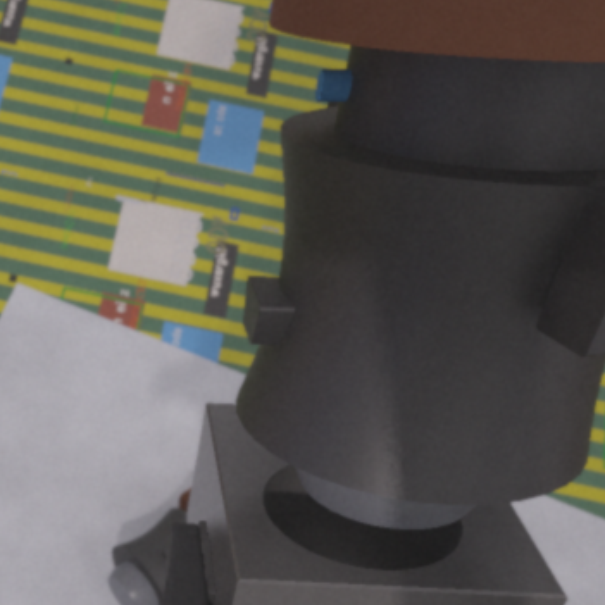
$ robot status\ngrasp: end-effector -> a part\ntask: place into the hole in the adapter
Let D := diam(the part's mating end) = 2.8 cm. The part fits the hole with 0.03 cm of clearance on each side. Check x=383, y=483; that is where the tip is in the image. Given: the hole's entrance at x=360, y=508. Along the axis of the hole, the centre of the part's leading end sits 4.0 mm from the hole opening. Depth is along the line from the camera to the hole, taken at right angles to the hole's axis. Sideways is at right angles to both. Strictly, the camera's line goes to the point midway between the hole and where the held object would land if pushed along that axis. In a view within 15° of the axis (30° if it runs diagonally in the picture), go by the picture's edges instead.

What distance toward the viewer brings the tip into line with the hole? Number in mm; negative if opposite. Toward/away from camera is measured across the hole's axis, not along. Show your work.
Tip at x=383, y=483, hole at x=360, y=508
Gap along the axis ≈ 4.0 mm
Pushed straight in, it lands at x=375, y=506
Its miss has a component of 6.0 px away from the viewer
Scale that way ≈ 3.7 px/mm
Offset = 6.0 / 3.7 = 1.6 mm
Final answer: 1.6

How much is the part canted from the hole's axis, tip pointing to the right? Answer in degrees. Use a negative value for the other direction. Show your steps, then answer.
Tip at x=383, y=483
50 mm back along its center line: x=506, y=76
If it were straight, that would be at x=524, y=81
The difference has a component of 19.6 px to the left
At about 10.13 px/mm, that's 19.6 / 10.13 = 1.9 mm
Its rear end leans asin(1.9 / 50) = 2° that way, so its tip points to the right
Final answer: 2

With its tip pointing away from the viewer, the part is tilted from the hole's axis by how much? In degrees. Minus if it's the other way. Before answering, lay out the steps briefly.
If it were straight, the part would be seen about 59° from end-on
It's seen about 62° from end-on
Its rear end leans 62 - 59 = 3° away from the viewer, so its tip points toward the viewer
Final answer: -3

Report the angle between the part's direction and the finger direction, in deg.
90

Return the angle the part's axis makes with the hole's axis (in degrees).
4
